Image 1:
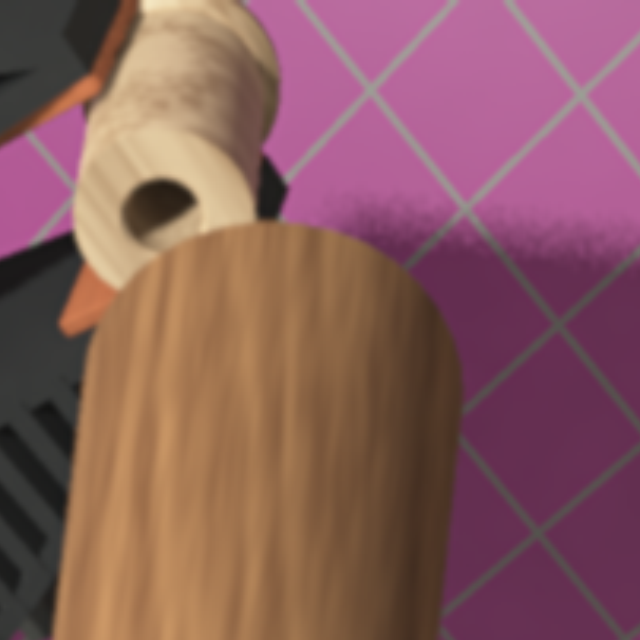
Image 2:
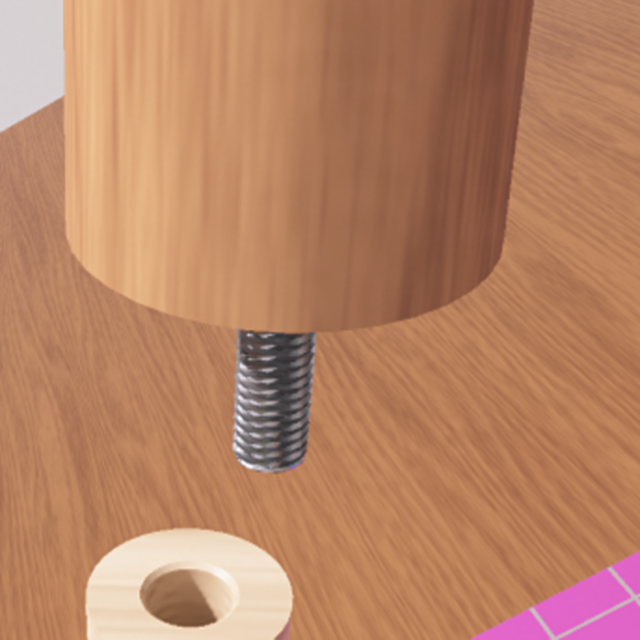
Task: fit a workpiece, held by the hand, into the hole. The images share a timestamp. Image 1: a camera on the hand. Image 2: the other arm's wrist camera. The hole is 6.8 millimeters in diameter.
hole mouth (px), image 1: (163, 219)
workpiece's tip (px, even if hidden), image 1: (287, 262)
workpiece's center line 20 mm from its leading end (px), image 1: (272, 402)
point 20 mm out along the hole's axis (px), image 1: (146, 351)
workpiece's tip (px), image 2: (270, 452)
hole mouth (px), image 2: (189, 593)
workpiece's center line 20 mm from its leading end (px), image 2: (283, 219)
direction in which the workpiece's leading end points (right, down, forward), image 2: [-0.01, 0.78, 0.63]
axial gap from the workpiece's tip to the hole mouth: 7 mm
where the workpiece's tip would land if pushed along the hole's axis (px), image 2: (265, 521)
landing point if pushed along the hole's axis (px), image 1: (290, 219)
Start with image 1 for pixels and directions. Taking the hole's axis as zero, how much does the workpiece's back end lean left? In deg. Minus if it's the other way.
2
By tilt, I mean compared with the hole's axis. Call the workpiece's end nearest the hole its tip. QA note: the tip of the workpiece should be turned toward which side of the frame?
Left
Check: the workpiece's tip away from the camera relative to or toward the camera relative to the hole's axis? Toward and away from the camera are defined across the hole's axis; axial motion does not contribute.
toward
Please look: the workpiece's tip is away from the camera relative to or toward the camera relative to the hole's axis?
toward
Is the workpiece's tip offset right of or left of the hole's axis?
right
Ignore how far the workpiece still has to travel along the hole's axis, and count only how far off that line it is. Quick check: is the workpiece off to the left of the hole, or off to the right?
It's off to the right.
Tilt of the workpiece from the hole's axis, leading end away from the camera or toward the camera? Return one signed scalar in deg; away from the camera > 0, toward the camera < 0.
0
